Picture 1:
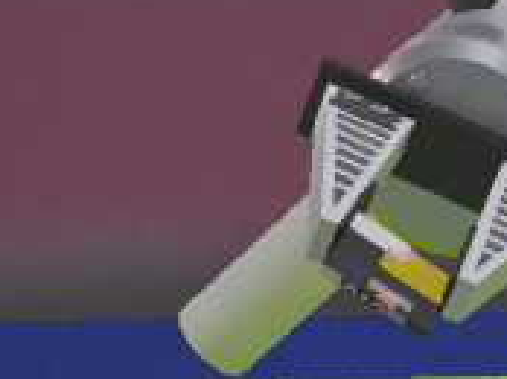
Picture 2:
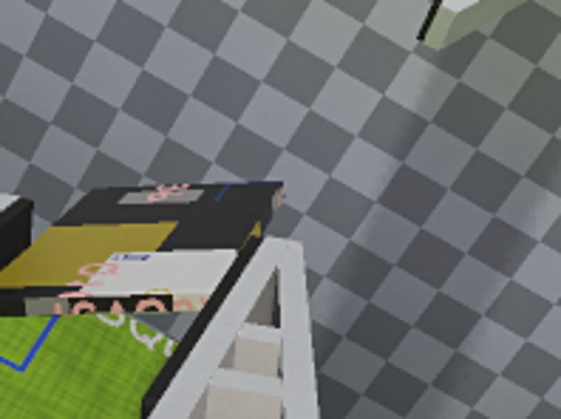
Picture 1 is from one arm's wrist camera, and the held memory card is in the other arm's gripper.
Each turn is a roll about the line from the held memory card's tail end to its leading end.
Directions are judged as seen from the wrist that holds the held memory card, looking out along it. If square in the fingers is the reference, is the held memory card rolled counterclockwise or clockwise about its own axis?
Counterclockwise
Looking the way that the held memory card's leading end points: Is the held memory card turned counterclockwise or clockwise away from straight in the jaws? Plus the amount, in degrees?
11.0° counterclockwise
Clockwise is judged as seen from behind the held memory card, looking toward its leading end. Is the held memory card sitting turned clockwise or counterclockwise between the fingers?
Counterclockwise
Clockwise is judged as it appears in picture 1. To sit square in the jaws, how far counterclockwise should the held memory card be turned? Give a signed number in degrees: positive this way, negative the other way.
11.0
